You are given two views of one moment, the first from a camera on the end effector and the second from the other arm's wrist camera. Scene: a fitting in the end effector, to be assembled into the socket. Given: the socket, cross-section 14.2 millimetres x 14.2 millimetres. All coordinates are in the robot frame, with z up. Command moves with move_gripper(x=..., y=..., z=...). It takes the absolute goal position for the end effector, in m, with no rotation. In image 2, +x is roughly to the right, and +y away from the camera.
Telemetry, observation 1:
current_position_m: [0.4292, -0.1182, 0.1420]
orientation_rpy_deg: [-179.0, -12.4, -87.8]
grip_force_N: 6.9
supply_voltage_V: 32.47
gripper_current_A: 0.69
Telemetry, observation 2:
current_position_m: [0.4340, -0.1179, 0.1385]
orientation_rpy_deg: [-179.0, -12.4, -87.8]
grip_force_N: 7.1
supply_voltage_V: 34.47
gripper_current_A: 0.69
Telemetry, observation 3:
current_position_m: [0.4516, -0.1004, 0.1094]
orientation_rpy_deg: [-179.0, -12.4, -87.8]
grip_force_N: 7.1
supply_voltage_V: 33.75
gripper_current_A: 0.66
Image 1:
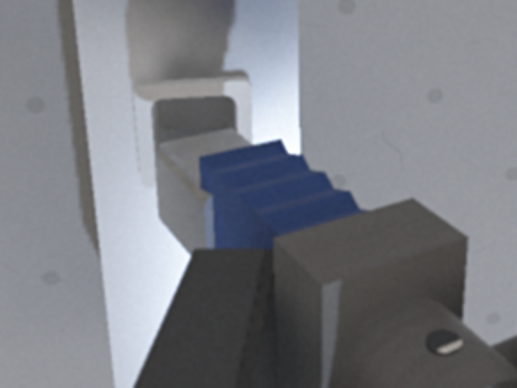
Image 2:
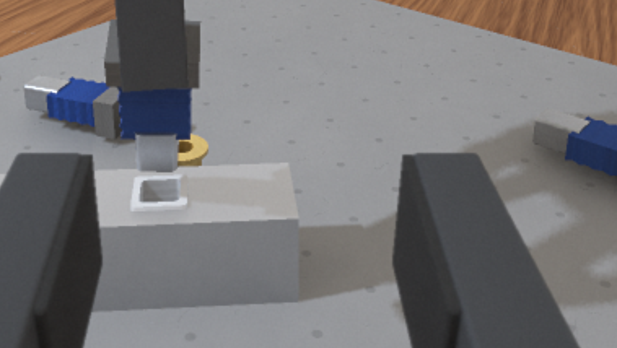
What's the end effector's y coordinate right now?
-0.1004 m

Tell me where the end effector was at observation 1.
[0.4292, -0.1182, 0.1420]
